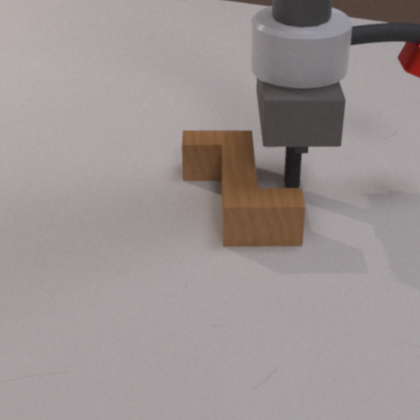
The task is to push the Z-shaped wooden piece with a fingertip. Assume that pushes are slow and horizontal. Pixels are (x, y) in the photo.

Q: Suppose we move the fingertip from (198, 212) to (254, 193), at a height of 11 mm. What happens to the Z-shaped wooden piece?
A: It slides, and turns counterclockwise by about 25° (seen from above).
